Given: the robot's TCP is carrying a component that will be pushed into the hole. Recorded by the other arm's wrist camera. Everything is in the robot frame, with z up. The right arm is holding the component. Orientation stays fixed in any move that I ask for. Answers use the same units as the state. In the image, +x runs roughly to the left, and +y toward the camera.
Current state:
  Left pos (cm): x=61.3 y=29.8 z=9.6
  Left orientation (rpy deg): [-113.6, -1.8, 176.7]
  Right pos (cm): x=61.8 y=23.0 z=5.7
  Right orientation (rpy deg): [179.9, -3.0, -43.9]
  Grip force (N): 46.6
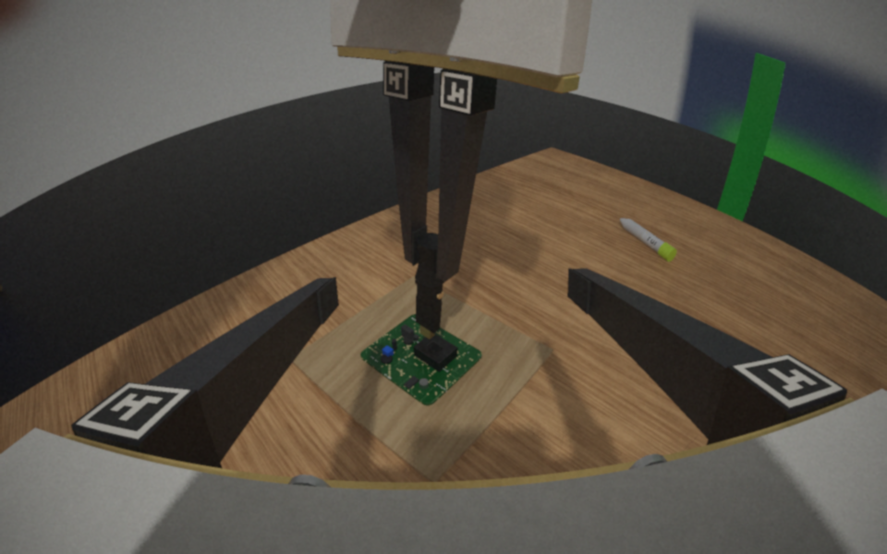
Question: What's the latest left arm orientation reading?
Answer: [-113.6, -1.8, 176.7]

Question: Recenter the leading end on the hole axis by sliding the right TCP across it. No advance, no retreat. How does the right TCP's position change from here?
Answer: x=-0.5 y=0.5 z=0.0

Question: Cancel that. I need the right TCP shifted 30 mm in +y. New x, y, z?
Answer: x=61.8 y=26.0 z=5.7
